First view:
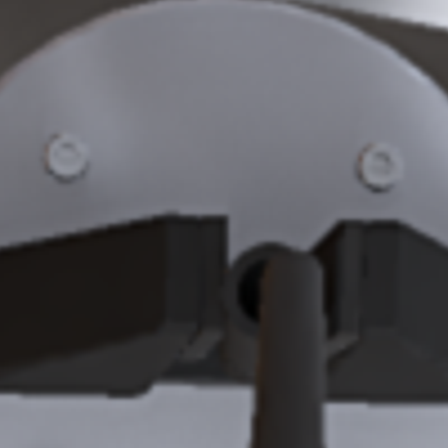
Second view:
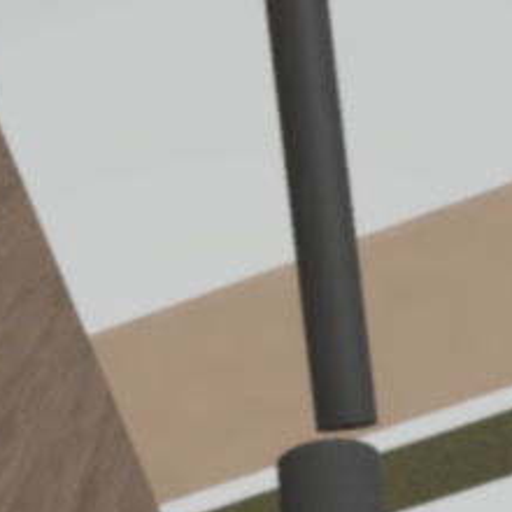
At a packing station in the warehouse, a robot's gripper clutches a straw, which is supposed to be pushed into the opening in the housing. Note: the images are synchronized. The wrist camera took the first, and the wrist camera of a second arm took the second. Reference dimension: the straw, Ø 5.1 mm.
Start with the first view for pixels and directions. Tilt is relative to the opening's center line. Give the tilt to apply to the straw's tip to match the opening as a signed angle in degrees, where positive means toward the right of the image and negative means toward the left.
-2°
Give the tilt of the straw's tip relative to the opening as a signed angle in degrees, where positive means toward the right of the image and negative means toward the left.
+2°
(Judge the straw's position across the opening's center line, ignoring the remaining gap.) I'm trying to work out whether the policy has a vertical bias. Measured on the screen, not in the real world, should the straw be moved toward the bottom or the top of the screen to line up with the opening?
Bottom
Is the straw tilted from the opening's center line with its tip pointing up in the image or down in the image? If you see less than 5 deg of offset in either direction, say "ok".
Up
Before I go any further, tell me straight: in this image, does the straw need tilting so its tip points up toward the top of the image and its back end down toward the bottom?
No
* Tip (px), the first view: (293, 279)
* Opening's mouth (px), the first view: (270, 291)
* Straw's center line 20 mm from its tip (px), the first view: (291, 336)
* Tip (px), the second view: (347, 427)
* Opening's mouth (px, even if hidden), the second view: (328, 461)
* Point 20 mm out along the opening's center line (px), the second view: (307, 243)
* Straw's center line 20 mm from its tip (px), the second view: (317, 176)
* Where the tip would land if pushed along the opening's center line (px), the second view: (350, 462)
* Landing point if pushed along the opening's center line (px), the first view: (291, 284)
